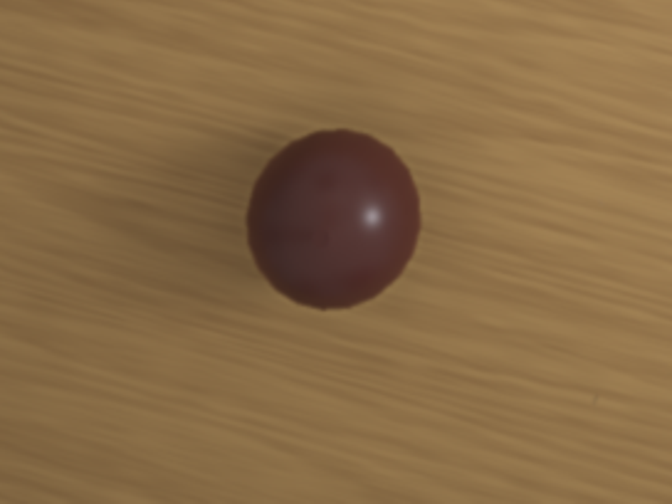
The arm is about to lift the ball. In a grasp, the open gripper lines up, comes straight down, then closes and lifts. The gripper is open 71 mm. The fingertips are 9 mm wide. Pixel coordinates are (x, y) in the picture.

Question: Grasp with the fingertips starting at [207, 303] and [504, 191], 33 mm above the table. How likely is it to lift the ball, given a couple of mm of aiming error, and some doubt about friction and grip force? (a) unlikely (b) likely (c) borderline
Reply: c
